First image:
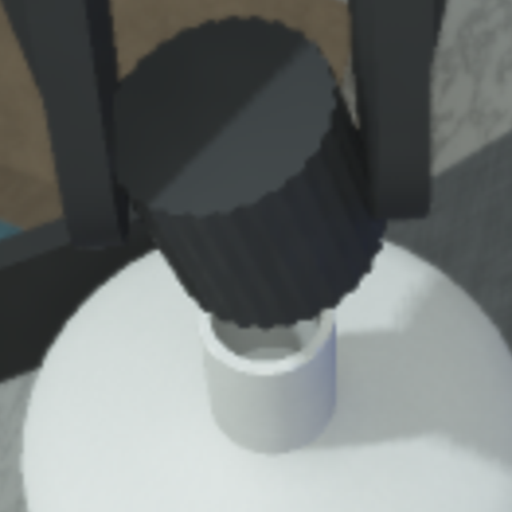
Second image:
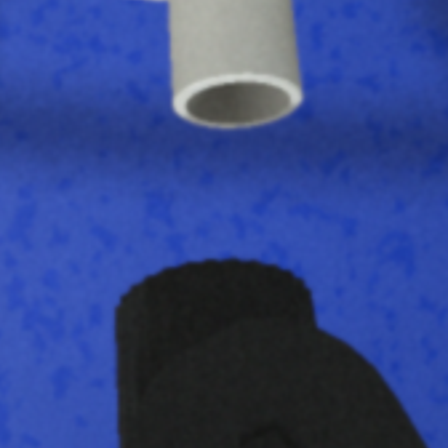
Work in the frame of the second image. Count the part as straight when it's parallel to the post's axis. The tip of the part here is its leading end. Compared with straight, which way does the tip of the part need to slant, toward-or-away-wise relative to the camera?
Toward the camera
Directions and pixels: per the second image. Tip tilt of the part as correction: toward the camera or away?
As correction, the tip should be tilted 13.4° toward the camera.
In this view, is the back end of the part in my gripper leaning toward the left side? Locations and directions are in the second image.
No
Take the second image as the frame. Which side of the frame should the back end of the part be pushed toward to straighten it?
Left
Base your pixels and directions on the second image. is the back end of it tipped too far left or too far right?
right
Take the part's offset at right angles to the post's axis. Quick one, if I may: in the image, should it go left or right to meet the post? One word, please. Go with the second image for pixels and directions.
right
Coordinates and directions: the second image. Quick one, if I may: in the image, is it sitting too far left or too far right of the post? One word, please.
left
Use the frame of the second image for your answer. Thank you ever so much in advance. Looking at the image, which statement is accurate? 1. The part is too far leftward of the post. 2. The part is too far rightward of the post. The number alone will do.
1
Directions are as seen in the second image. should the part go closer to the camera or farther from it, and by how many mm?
closer to the camera, 1.4 mm
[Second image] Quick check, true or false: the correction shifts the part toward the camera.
True
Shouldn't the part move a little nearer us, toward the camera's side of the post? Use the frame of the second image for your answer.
Yes
